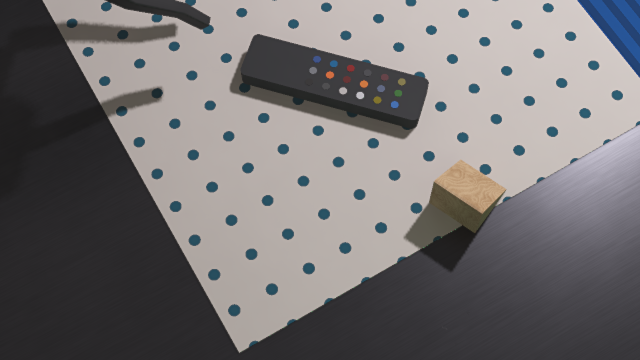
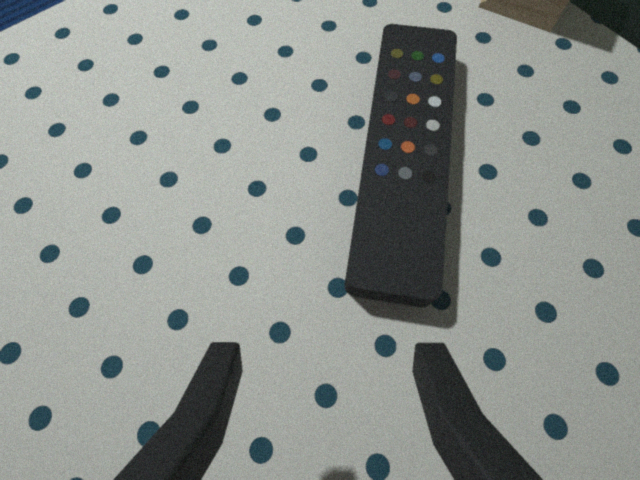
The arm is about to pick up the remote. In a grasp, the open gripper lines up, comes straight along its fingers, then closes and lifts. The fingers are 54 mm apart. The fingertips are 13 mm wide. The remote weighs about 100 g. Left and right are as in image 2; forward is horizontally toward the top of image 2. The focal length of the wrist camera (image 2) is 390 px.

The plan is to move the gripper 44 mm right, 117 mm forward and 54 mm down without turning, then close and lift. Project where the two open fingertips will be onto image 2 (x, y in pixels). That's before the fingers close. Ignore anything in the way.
(355, 145) and (454, 144)

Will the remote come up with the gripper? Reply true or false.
true

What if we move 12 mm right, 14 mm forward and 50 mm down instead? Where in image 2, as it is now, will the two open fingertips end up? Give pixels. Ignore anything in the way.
(294, 334) and (415, 334)

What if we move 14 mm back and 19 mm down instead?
(249, 403) and (405, 404)

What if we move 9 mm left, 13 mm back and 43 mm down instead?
(237, 401) and (371, 401)

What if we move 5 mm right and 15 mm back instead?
(253, 411) and (434, 411)

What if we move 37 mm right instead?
(359, 356) and (533, 357)

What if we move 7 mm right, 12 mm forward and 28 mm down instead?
(277, 332) and (415, 332)

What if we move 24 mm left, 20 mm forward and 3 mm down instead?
(178, 297) and (336, 297)
